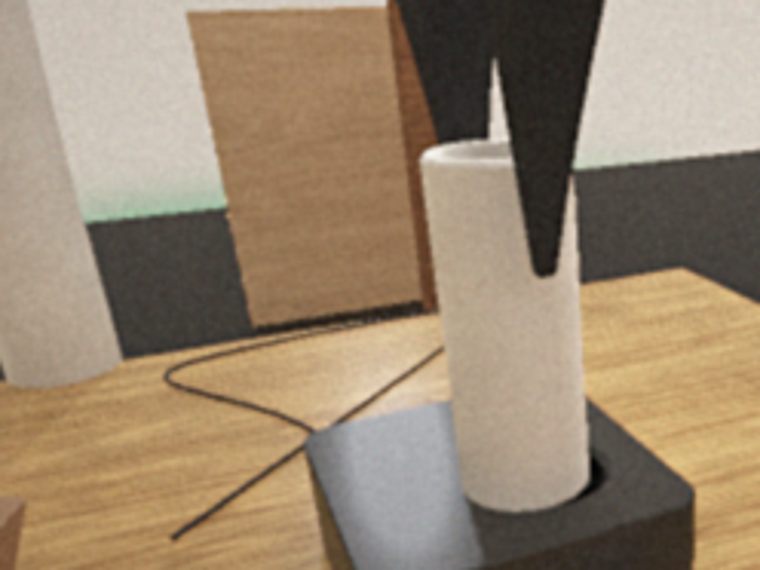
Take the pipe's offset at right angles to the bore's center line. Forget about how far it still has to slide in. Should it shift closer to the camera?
No

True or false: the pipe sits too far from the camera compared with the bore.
False

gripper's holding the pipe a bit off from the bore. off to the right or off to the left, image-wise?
to the left

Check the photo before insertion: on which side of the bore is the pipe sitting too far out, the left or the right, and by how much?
The left, 5.5 mm
